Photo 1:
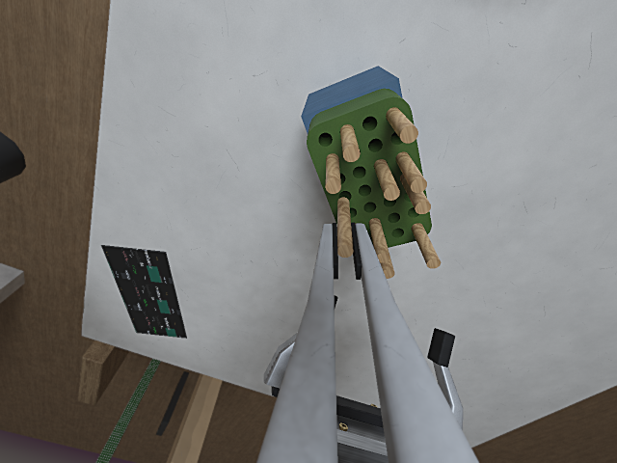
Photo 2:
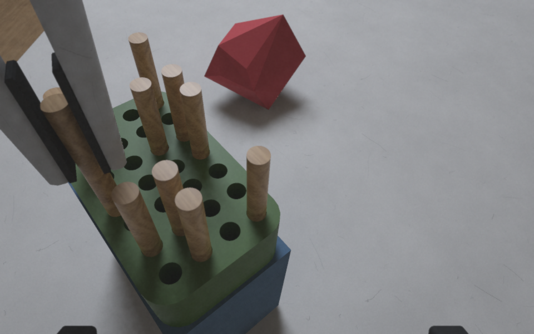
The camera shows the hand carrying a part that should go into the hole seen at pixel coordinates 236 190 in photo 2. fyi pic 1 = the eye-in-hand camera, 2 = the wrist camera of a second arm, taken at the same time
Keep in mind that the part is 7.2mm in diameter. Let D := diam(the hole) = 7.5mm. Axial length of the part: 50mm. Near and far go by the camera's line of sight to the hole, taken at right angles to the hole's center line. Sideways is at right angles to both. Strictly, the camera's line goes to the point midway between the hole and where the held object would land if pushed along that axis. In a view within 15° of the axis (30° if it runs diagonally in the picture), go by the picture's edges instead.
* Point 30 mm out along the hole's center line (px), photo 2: (234, 139)
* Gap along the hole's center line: 0.3 mm
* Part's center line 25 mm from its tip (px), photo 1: (344, 223)
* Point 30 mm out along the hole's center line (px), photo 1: (428, 241)
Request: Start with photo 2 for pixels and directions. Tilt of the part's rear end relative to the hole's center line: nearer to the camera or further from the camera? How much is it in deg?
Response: 3° further
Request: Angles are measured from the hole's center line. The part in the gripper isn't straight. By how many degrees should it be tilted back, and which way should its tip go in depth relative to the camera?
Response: 3°, tip away from the camera
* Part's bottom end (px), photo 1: (343, 202)
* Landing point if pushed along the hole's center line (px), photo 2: (117, 208)
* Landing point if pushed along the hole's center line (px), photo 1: (343, 202)
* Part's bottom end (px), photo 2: (117, 208)
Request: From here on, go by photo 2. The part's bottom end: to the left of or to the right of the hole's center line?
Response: Left
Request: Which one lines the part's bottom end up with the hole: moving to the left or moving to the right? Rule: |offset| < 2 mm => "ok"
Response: Right
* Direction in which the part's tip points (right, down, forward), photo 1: [0.09, -0.51, 0.85]
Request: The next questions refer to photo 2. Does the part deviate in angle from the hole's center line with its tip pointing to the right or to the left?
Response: Right
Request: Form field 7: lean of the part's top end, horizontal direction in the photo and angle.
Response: Left, 2°
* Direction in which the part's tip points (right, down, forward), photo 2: [0.00, 0.63, 0.78]
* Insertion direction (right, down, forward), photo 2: [-0.04, 0.60, 0.80]
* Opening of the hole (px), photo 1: (414, 212)
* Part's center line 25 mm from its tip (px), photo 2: (91, 165)
